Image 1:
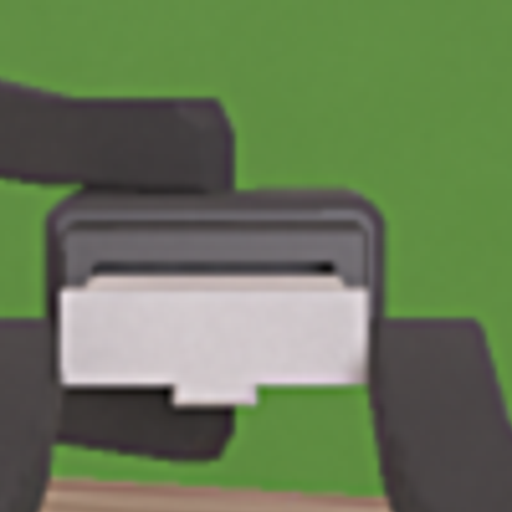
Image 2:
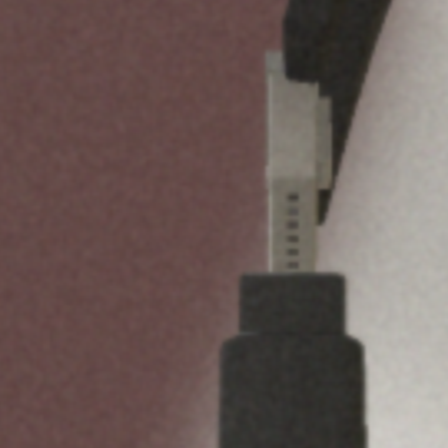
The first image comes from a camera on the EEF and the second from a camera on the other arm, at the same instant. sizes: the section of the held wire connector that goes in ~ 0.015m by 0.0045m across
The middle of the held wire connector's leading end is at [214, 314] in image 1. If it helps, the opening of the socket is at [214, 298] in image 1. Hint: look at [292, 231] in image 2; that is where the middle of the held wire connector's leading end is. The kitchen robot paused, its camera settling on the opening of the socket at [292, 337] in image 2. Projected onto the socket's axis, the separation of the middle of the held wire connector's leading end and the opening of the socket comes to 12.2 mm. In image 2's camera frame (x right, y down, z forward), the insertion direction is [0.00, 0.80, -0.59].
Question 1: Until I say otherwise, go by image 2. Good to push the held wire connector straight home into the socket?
Yes. It's lined up and straight, so slide it straight in.

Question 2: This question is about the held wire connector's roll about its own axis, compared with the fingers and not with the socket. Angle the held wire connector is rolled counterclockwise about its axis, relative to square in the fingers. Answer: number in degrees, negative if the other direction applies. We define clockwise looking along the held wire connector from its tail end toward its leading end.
0.0
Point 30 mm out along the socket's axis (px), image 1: [214, 341]
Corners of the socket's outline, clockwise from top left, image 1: [93, 261], [335, 260], [335, 336], [93, 337]
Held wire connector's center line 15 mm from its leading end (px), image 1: [214, 337]
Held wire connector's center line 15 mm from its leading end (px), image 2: [292, 113]
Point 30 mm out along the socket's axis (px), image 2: [292, 92]
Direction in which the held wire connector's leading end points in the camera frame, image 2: [0.00, 0.80, -0.59]
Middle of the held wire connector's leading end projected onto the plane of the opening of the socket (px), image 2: [292, 337]
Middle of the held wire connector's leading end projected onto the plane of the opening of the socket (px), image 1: [214, 298]
